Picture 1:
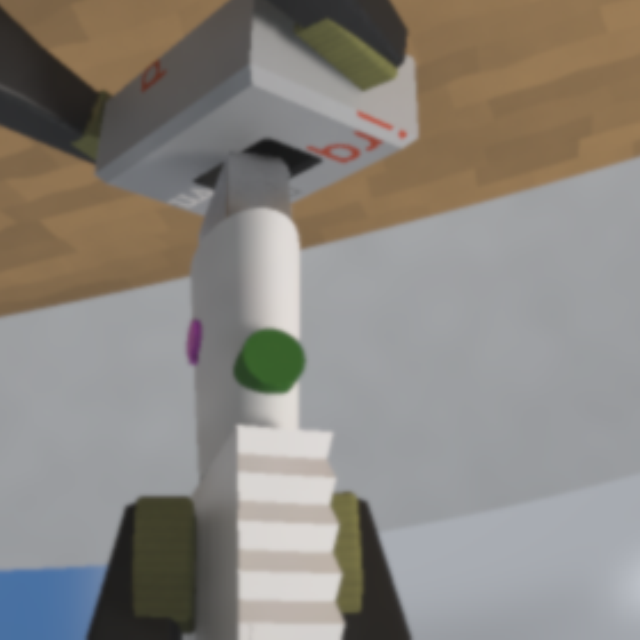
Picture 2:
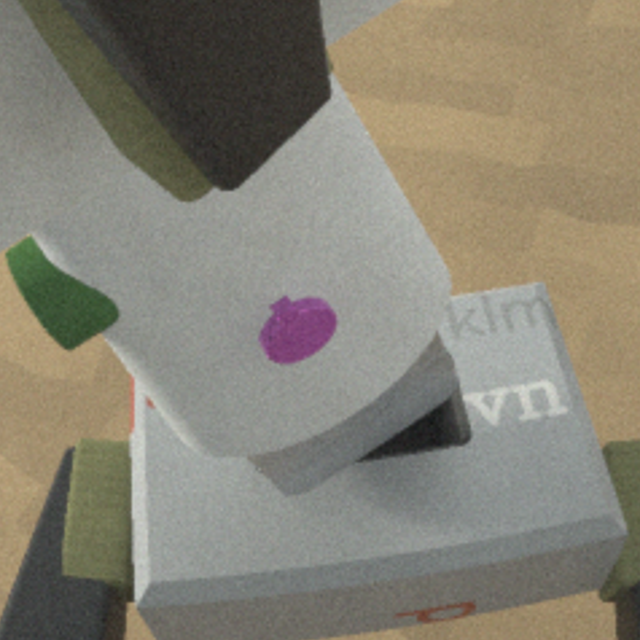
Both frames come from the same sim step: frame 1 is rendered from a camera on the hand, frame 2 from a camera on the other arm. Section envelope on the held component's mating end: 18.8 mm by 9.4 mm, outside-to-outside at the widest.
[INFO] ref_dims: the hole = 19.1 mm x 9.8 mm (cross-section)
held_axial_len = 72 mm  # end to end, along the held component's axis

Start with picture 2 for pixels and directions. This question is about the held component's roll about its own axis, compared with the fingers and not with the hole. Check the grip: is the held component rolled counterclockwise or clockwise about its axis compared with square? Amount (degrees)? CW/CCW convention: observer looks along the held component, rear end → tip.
15 degrees clockwise

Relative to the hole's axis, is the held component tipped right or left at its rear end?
Left

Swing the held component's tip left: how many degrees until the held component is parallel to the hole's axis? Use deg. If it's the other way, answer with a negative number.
14

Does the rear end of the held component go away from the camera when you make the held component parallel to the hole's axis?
Yes

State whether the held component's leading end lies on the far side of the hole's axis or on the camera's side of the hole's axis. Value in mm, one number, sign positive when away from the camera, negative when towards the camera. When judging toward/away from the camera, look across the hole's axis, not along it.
-3

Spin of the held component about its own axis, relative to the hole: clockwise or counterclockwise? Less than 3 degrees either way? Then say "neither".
Counterclockwise

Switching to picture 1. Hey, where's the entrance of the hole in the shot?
[255, 171]

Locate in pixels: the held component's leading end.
[241, 187]

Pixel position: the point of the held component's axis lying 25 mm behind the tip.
[244, 327]

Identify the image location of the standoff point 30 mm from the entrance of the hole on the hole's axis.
[245, 354]

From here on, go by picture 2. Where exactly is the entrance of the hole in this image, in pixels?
[356, 410]

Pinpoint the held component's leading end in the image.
[356, 414]

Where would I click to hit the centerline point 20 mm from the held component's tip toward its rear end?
[288, 315]

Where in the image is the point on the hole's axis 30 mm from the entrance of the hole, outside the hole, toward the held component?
[341, 207]

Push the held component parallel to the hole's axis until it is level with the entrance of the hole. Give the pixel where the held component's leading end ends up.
[357, 434]

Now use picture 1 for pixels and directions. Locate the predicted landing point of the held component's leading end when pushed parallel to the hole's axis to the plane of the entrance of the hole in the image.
[243, 165]

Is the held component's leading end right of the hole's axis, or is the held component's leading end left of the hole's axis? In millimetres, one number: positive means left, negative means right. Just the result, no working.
2
